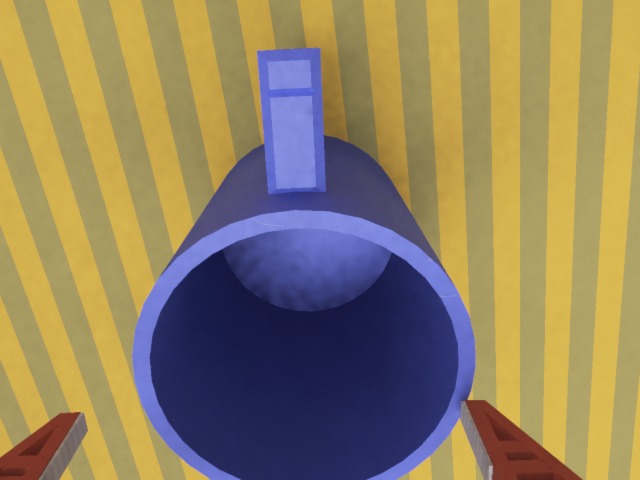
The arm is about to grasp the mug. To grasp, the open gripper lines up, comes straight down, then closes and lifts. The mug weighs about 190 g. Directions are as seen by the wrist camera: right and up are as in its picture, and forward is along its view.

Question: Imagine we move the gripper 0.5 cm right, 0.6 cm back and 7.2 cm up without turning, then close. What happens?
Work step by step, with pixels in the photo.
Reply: Open fingertips: (96, 66) and (494, 56)
Their height above the table: 7.3 cm
Way in: clear.
The fingers overlap it by 0.5 cm from their tips.
Width at the pads: 1.1 cm
Once gripped, the pads press on it head-on.
Weight: about 190 g
Center of mass: (305, 253), 5.5 cm horizontally from the middle of where it's gripped
The pads can hold that.
Answer: It's held firmly, and lifts cleanly.

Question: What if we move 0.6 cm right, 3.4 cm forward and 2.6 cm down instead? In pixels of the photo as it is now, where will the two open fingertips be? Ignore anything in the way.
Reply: (162, 471) and (447, 462)
